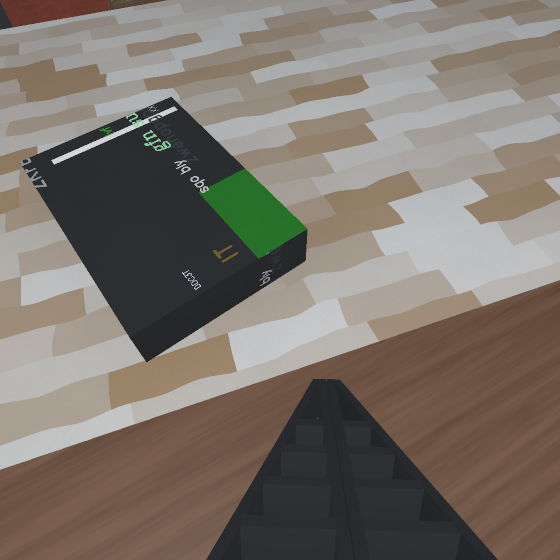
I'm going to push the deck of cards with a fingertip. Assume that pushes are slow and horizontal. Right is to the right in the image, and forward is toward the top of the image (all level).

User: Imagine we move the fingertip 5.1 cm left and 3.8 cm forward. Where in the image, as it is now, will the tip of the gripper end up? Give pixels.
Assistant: (165, 282)

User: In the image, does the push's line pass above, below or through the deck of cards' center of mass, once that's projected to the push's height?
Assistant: Below it

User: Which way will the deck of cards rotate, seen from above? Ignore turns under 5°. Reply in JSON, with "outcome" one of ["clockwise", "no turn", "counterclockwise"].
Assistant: {"outcome": "clockwise"}
